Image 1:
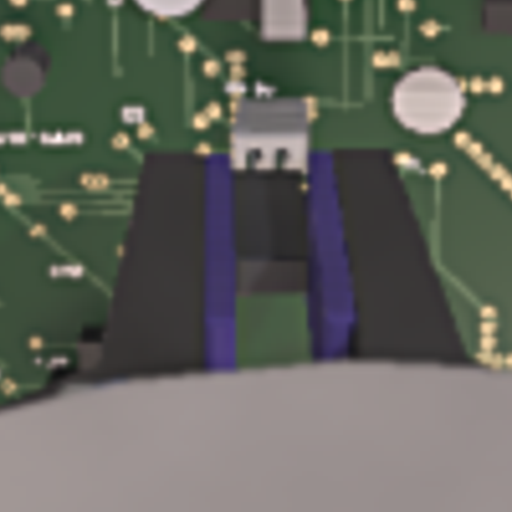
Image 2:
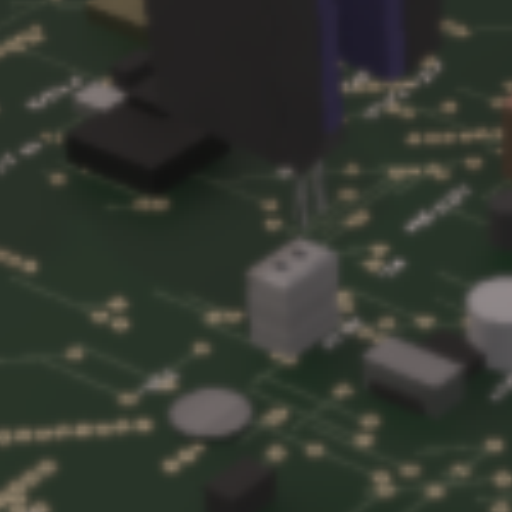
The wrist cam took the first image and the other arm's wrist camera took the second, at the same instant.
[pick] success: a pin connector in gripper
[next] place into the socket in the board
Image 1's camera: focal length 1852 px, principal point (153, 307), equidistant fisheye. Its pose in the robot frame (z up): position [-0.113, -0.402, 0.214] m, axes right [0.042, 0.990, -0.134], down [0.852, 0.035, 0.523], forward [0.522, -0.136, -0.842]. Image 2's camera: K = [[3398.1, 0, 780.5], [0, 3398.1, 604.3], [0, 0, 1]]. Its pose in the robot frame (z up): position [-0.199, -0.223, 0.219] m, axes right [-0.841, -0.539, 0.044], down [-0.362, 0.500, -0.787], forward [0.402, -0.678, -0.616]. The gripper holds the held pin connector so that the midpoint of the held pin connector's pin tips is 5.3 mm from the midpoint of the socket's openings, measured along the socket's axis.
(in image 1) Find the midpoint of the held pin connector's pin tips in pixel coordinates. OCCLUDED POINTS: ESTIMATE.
(264, 156)
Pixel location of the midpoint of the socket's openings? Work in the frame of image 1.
(268, 155)
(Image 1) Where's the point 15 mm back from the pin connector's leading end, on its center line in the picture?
(269, 225)
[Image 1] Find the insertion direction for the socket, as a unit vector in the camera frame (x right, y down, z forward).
[0.13, -0.52, 0.84]
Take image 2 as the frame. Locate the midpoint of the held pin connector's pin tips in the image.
(311, 216)
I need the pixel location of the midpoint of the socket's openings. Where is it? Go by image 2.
(291, 259)
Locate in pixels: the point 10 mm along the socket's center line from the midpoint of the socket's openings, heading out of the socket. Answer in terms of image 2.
(286, 160)
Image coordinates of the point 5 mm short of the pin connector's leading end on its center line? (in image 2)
(308, 170)
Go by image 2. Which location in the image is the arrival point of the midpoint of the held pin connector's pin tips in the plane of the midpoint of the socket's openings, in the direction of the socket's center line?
(313, 269)
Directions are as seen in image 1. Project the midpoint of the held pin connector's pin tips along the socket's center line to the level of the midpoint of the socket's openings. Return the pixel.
(269, 131)
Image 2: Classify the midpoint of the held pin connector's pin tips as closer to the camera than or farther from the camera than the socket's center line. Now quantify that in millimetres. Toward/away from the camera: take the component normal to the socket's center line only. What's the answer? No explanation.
2 mm closer
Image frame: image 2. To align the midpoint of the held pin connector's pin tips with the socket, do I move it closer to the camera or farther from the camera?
Farther
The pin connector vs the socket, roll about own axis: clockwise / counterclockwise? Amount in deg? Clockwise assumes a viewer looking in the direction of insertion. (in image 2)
Can't tell exactly from this view: probably between 14.0° clockwise and 20.0° counterclockwise. I'd look again from closer, or from another side.
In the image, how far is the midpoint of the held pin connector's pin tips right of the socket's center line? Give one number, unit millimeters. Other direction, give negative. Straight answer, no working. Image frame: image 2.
2
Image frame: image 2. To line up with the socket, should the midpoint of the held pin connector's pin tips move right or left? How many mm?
2 mm left
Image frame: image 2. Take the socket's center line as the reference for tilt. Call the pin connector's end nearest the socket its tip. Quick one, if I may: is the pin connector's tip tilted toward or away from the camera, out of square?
Away
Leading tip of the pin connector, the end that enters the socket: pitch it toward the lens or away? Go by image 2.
Toward the lens
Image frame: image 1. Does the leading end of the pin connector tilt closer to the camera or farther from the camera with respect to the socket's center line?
Farther
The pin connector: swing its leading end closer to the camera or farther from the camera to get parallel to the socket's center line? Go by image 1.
Closer
